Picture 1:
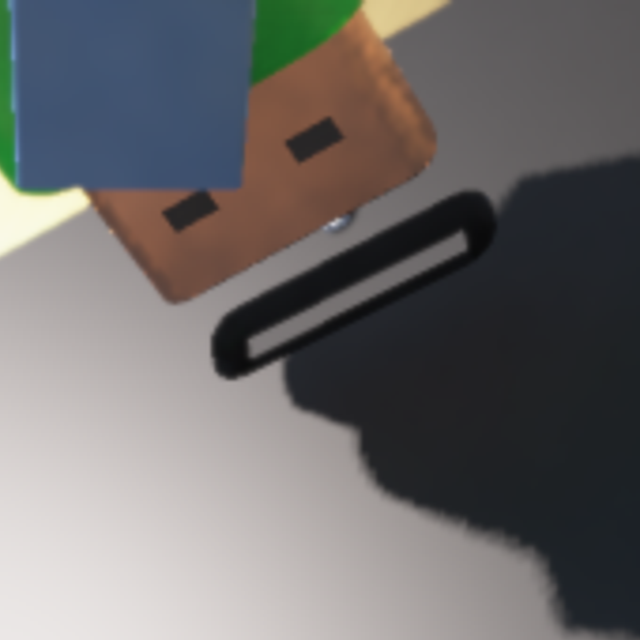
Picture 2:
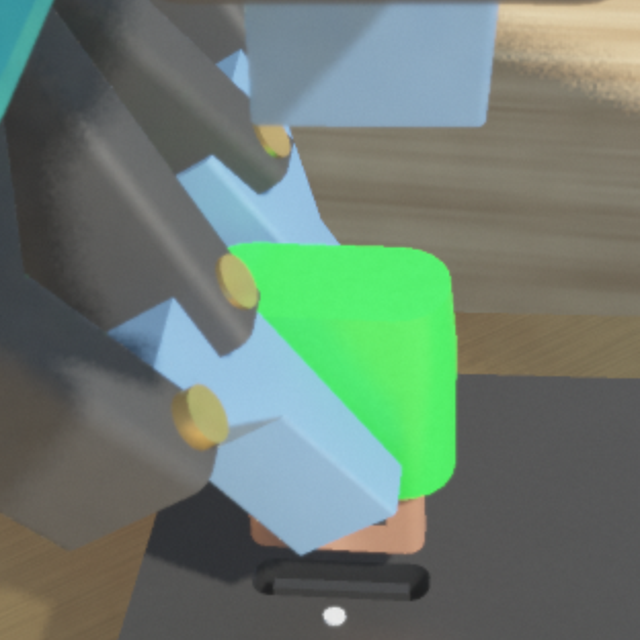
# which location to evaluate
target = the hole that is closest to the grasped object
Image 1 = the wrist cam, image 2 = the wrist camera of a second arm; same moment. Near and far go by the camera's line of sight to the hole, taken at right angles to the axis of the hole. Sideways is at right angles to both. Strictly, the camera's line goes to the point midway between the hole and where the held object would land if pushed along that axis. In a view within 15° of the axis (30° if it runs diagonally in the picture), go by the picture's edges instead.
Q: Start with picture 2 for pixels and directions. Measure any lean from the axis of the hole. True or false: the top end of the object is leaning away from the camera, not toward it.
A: False

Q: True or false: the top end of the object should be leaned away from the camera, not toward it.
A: True
